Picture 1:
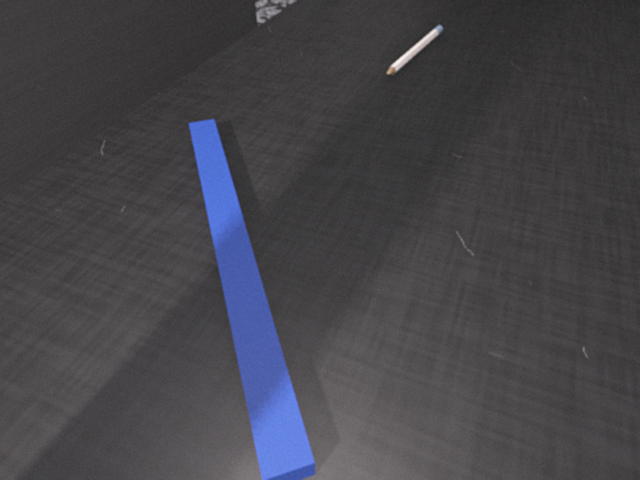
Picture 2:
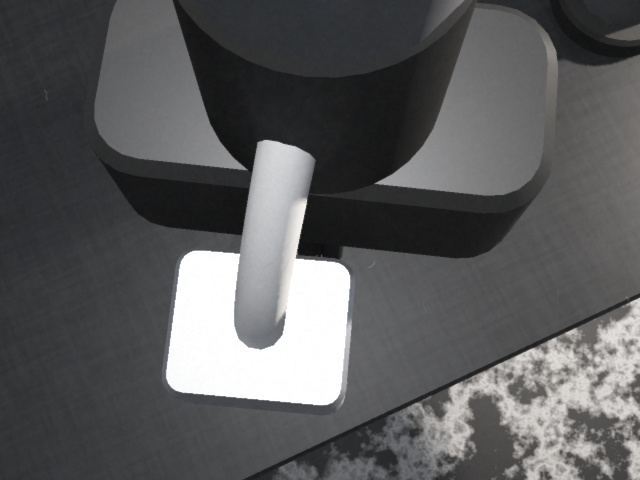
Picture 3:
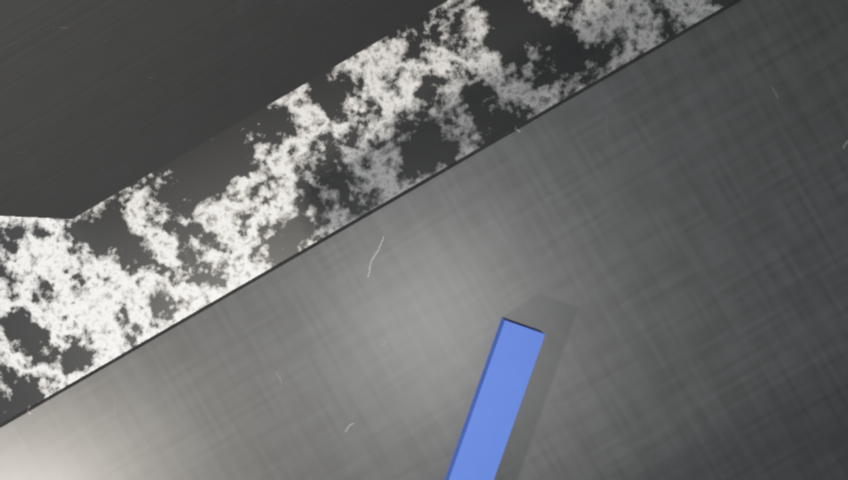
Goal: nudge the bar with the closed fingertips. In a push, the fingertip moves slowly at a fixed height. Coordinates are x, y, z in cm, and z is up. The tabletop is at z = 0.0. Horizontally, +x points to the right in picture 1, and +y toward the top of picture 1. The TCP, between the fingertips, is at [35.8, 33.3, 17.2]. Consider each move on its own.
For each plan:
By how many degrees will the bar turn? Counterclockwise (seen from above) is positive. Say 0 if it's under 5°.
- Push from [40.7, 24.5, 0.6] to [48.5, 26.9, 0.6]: -26
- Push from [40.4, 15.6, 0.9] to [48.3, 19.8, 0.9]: 19
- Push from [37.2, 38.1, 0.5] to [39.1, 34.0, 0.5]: 0
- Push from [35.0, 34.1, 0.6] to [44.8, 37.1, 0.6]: -22
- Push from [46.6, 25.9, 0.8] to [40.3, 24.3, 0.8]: 14
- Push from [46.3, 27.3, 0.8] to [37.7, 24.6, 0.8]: 28
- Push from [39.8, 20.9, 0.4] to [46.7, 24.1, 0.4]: 20
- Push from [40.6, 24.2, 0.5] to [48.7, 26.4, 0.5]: -26
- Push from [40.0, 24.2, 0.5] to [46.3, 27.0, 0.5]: -19
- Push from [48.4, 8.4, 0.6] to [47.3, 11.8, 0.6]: 0
